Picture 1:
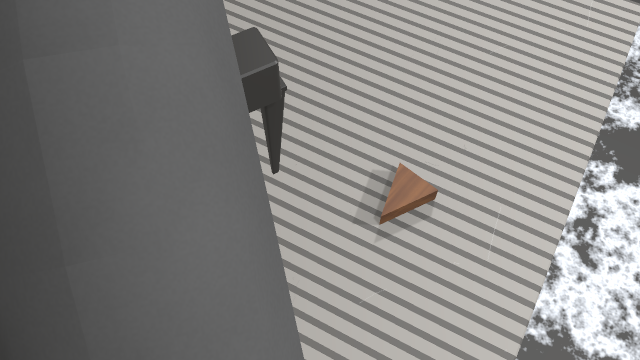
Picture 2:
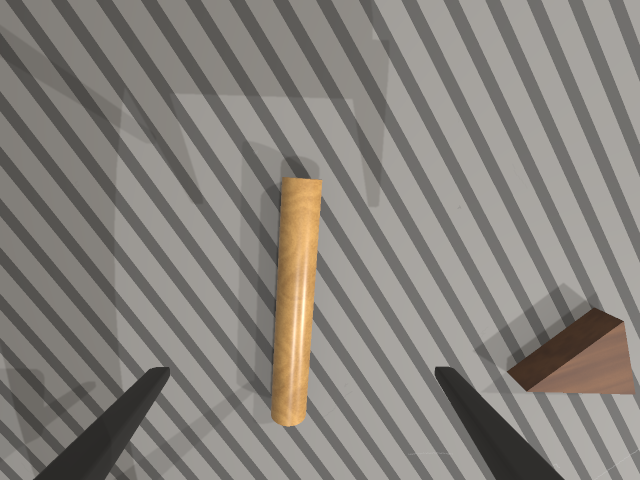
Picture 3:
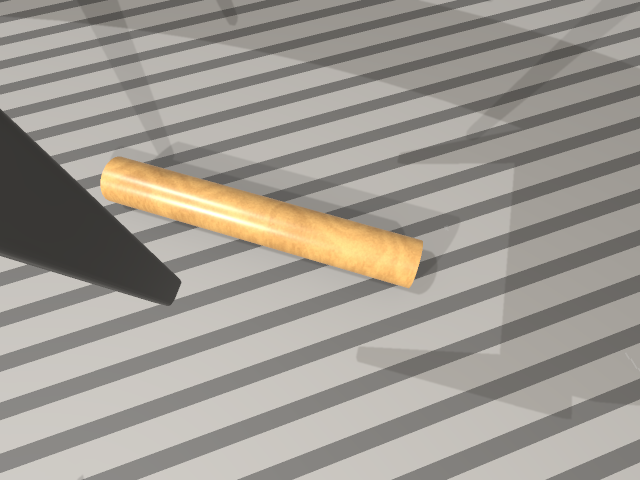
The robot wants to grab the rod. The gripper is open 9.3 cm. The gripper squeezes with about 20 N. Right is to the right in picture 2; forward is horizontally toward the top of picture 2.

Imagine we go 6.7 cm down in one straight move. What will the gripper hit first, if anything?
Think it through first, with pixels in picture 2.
Path of the gripper's tip: (304, 371) to (305, 300)
Height above the table: 9.4 cm to 2.7 cm
Nothing is in the way.
Answer: Nothing
